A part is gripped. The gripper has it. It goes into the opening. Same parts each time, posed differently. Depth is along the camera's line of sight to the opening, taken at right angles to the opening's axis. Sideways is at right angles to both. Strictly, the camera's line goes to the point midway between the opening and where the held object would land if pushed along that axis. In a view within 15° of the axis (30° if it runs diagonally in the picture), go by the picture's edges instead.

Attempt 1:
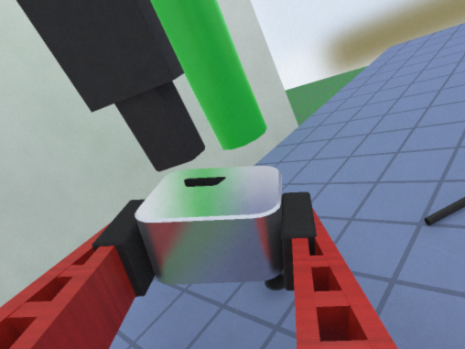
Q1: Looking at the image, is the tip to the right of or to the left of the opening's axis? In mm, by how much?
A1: 4.4 mm left
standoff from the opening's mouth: 14.6 mm

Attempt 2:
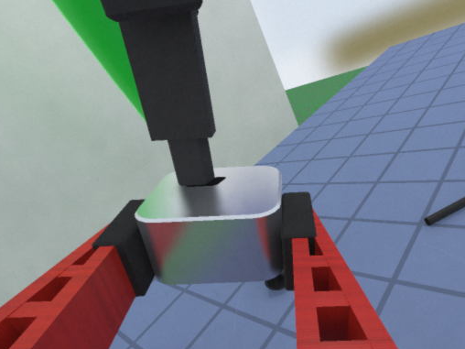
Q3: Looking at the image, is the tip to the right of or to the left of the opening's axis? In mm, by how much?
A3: 2.3 mm left
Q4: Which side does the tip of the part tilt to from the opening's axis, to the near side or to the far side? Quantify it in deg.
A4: 1 degree to the far side
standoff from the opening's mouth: 0.2 mm

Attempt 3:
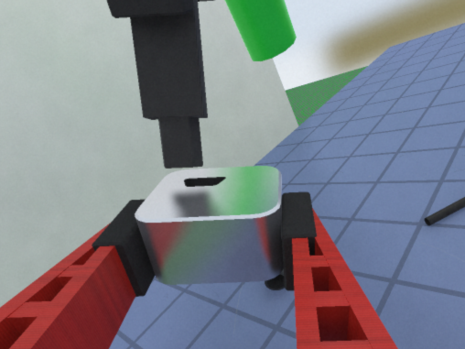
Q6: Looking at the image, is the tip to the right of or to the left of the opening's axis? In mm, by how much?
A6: 4.8 mm left
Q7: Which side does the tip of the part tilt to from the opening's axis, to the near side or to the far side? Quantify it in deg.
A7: 17 degrees to the near side
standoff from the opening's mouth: 4.5 mm

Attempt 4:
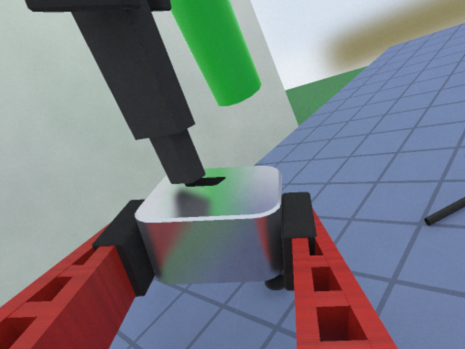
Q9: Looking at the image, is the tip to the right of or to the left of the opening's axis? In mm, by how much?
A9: 4.3 mm left
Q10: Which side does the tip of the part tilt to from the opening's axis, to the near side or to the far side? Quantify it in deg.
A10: 4 degrees to the near side
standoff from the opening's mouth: 2.4 mm

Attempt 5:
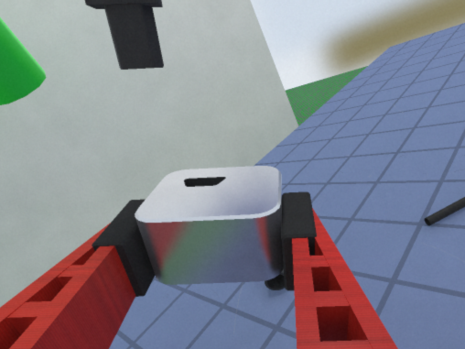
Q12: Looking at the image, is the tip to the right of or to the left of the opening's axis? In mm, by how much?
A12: 9.1 mm left
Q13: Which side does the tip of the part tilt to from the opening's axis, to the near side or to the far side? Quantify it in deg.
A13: 3 degrees to the near side
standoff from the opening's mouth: 28.5 mm

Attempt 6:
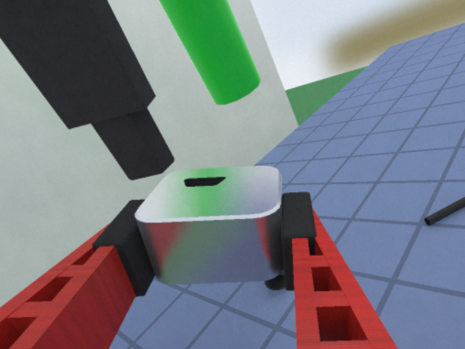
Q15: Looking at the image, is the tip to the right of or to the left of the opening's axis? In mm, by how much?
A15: 11.4 mm left
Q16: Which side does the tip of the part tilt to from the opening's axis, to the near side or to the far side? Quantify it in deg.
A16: 7 degrees to the far side
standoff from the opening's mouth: 11.0 mm

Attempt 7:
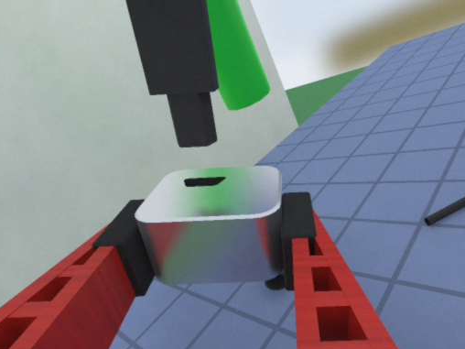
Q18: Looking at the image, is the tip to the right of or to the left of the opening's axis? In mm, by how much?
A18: 0.0 mm
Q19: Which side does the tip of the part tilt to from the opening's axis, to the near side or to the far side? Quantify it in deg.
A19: 0 degrees
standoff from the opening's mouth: 10.6 mm

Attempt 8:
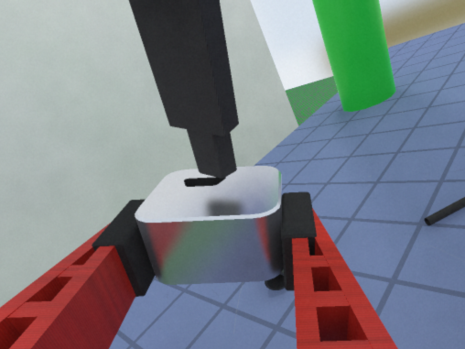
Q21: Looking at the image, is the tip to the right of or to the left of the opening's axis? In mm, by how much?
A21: 3.6 mm right
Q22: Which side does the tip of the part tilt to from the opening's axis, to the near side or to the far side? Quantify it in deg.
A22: 13 degrees to the far side
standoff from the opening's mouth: 4.5 mm
